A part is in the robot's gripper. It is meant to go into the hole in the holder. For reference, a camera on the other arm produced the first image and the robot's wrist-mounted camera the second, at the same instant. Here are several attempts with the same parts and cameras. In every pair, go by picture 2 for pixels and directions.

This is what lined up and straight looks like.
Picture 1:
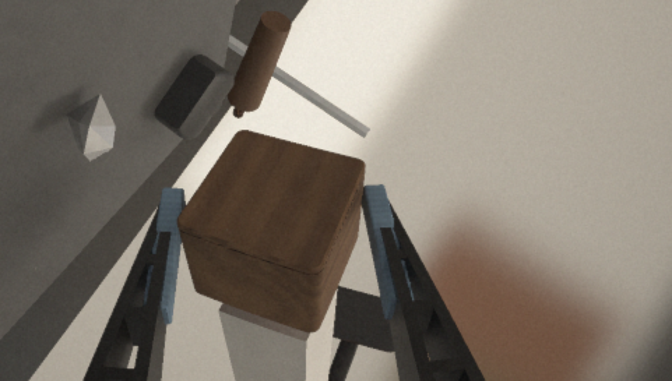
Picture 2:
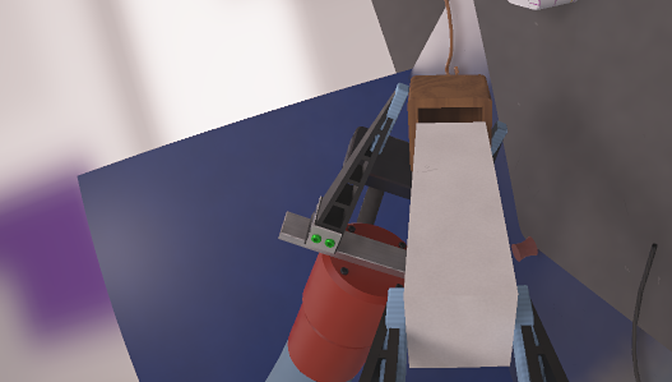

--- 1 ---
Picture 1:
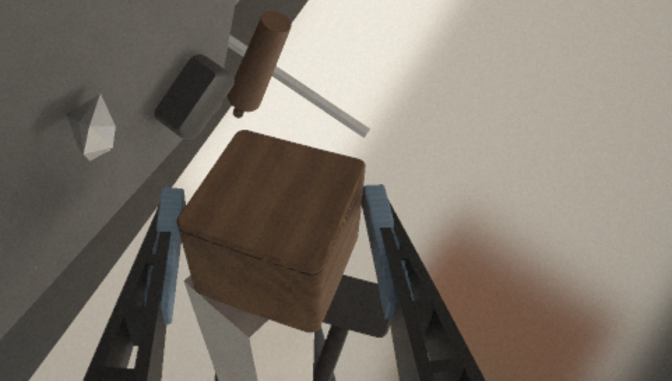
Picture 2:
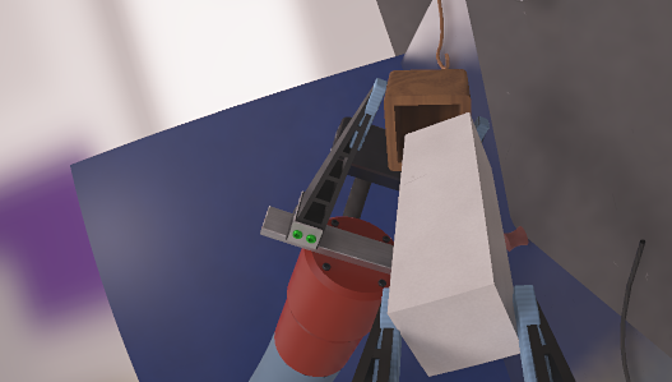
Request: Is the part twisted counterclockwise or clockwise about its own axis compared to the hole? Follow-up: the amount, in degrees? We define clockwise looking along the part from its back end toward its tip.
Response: counterclockwise, 20°
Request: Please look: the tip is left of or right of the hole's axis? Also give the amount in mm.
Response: right, 8.9 mm
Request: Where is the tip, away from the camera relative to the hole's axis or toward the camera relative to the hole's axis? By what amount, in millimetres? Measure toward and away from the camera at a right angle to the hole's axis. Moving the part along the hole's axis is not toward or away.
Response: away, 2.6 mm
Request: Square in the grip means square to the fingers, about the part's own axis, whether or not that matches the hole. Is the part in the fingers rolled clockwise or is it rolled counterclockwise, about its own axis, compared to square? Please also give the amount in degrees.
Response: counterclockwise, 20°
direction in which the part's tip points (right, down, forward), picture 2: [0.00, -0.47, 0.88]
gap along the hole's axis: 11.0 mm

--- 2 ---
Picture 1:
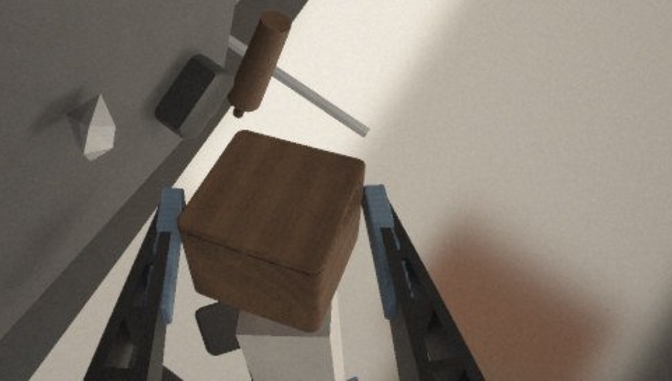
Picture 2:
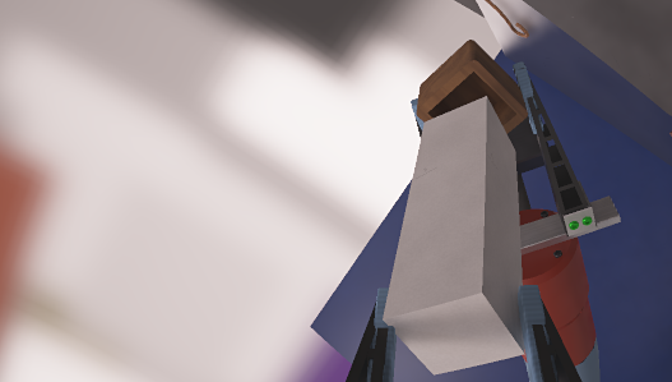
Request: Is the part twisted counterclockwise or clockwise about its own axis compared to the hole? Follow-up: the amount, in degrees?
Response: clockwise, 17°
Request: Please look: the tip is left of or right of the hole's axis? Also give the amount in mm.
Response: left, 1.7 mm
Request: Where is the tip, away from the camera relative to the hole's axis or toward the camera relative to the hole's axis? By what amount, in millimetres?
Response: away, 0.9 mm
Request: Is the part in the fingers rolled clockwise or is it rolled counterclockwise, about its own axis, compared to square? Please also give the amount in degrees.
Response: counterclockwise, 27°
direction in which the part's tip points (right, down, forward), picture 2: [0.10, -0.55, 0.83]
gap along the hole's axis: 20.2 mm

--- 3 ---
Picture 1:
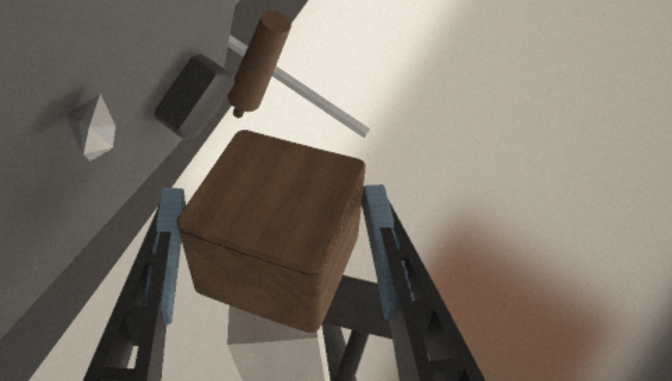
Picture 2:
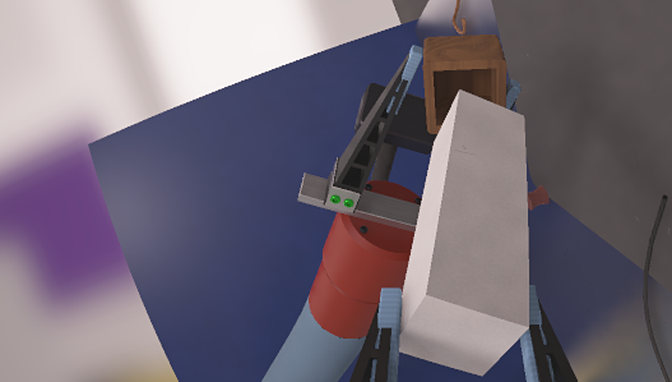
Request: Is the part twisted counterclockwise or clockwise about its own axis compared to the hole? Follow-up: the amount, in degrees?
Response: clockwise, 24°
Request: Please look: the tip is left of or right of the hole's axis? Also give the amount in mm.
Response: right, 3.5 mm
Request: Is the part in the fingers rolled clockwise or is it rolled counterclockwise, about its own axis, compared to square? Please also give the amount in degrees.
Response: clockwise, 22°
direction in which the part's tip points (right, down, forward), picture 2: [0.12, -0.58, 0.80]
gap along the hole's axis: 28.5 mm

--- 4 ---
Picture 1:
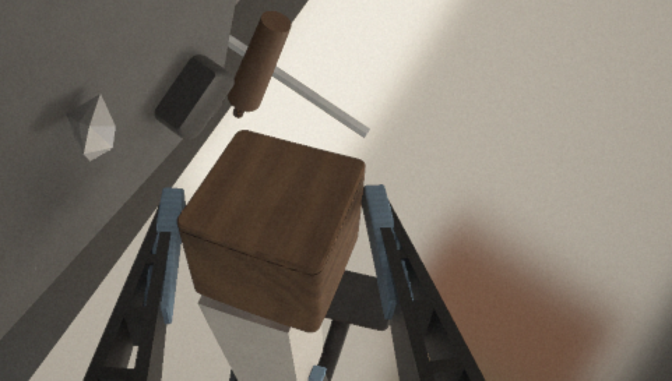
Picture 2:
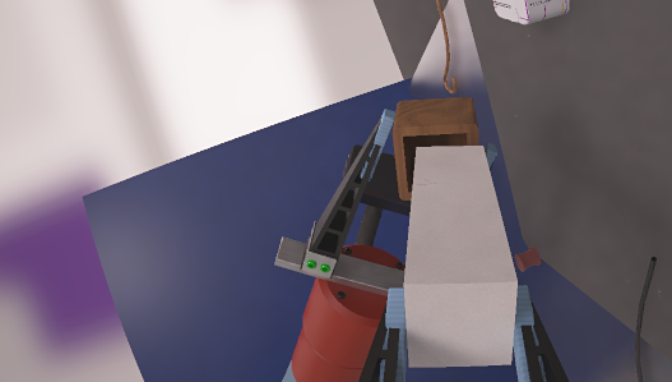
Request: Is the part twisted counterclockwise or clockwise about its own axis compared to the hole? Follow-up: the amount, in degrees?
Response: clockwise, 2°
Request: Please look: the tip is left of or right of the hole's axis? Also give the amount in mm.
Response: right, 5.4 mm
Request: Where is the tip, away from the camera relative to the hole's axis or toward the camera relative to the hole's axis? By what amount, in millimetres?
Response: away, 2.2 mm
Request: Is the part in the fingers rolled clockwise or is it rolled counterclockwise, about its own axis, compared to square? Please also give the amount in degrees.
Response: 0°
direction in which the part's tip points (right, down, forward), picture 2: [0.00, -0.34, 0.94]
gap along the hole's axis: 8.3 mm

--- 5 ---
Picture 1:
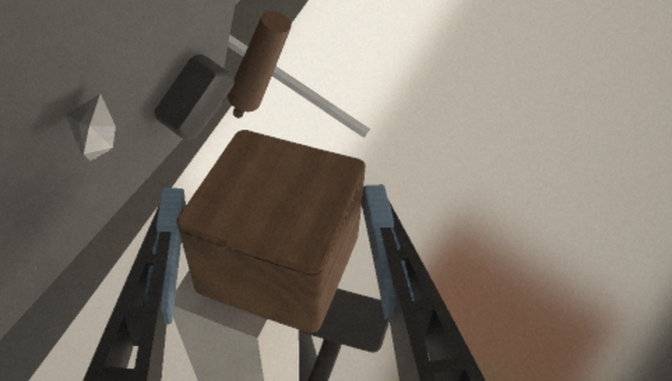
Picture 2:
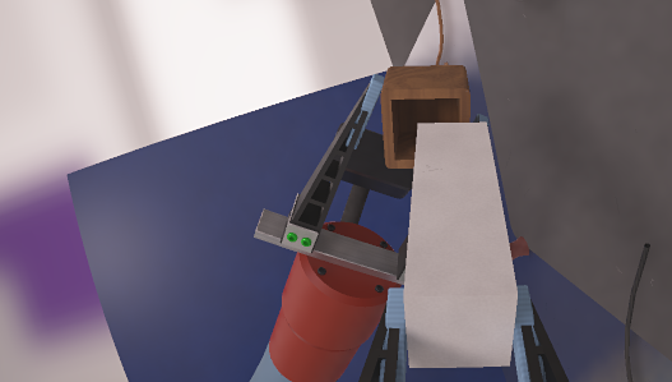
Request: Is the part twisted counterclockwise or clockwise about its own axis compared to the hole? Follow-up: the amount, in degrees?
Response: 0°
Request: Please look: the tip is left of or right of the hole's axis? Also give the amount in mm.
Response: right, 10.9 mm
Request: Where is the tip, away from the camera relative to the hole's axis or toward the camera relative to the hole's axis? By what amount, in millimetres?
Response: away, 8.3 mm
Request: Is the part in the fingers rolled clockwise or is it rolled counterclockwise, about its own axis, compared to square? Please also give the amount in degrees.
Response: 0°
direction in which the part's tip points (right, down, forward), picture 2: [0.01, -0.47, 0.88]
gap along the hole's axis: 5.7 mm
